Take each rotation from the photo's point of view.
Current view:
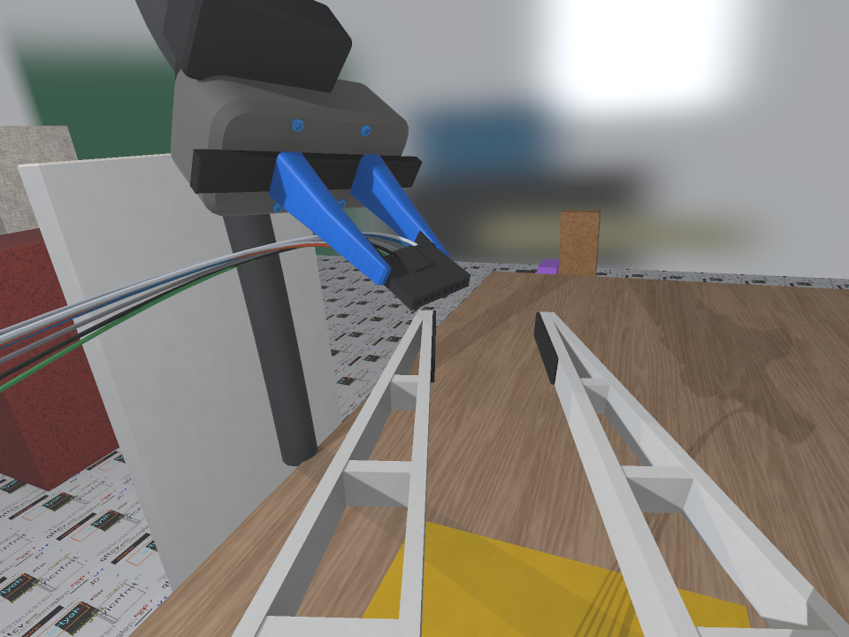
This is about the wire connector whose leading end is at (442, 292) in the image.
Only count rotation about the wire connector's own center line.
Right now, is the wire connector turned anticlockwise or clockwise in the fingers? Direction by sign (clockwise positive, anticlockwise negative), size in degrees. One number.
-14
